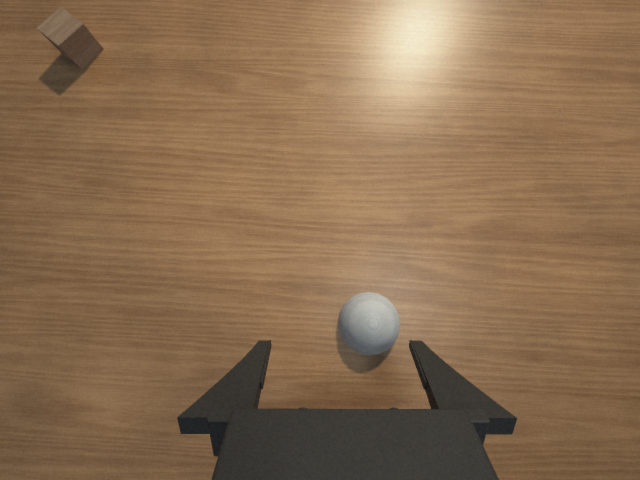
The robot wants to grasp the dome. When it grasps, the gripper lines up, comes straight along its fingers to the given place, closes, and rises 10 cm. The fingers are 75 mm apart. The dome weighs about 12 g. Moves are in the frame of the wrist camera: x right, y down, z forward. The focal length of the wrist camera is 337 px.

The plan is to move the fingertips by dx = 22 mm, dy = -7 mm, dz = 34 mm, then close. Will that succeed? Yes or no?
No

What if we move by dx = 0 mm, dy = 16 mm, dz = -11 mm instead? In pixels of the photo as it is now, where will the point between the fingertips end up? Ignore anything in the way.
(341, 380)

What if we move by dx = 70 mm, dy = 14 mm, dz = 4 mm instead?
(464, 366)

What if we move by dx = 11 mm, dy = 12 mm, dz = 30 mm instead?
(354, 348)

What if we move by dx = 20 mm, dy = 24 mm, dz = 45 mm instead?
(365, 358)

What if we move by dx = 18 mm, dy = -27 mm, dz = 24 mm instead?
(366, 288)

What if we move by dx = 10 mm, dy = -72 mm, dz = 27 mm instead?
(354, 213)

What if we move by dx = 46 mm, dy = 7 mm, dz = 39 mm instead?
(405, 336)
